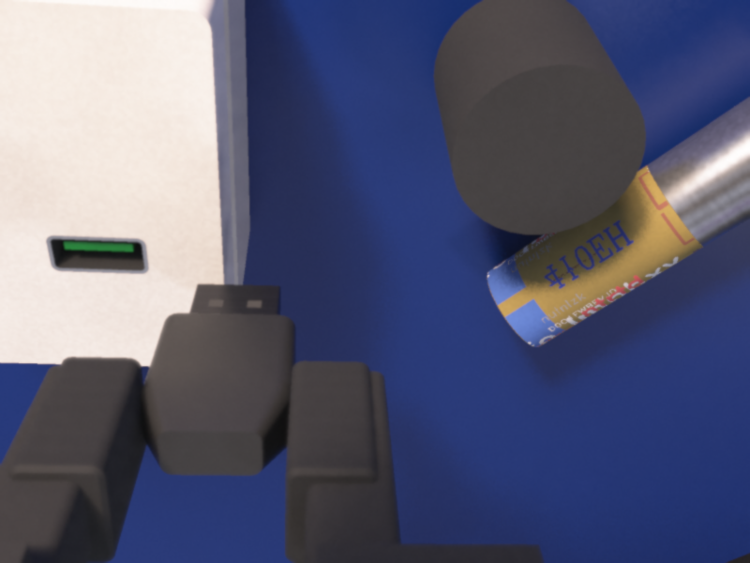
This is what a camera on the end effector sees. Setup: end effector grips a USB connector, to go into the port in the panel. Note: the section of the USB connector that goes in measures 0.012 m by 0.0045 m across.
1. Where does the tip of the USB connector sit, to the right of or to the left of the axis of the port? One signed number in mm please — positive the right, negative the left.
20.7
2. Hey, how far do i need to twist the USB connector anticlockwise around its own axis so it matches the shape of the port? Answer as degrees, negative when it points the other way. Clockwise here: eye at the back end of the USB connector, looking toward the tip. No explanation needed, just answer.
-1
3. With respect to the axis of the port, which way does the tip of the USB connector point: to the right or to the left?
right
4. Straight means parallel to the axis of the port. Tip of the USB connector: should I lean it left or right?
Left.
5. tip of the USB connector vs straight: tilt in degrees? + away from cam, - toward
+9°
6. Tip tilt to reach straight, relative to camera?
9° toward the camera.
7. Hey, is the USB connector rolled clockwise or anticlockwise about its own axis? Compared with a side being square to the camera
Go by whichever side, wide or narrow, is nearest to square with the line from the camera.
anticlockwise
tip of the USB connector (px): (239, 297)
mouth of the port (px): (98, 254)
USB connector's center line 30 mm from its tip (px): (215, 427)
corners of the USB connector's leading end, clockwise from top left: (197, 282), (280, 284), (280, 311), (198, 309)
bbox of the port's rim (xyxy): [49, 238, 145, 270]
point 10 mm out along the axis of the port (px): (82, 299)
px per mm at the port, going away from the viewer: 5.4
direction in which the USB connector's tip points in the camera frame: [-0.05, -0.49, 0.87]
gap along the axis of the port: 2.8 mm
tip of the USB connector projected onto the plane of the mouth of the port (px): (240, 285)
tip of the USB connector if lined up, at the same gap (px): (93, 266)
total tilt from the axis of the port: 10°
